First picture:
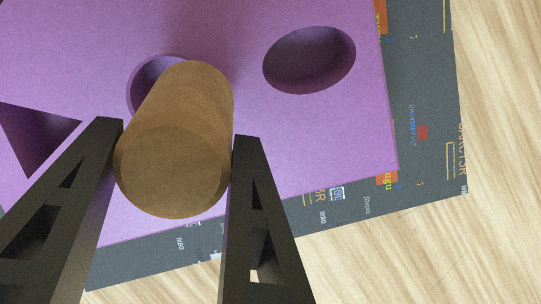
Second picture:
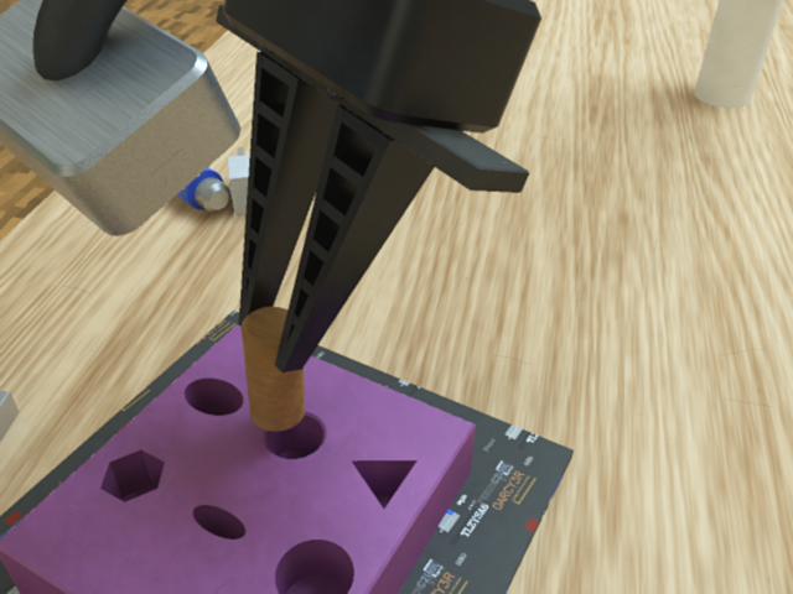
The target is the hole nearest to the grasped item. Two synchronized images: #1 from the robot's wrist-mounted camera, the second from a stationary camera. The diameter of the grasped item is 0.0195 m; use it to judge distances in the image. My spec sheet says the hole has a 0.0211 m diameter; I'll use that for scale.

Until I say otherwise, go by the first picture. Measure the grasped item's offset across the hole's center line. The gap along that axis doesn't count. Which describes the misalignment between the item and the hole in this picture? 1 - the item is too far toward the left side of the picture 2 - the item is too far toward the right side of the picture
2
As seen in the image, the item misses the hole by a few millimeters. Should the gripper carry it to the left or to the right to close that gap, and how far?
To the left, 6.6 mm
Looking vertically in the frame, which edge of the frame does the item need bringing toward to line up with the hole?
The bottom edge
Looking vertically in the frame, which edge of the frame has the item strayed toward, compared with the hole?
The top edge
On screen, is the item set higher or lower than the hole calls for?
higher
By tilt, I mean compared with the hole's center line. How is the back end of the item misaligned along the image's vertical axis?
Tilted down
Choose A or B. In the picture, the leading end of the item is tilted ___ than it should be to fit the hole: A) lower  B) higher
B
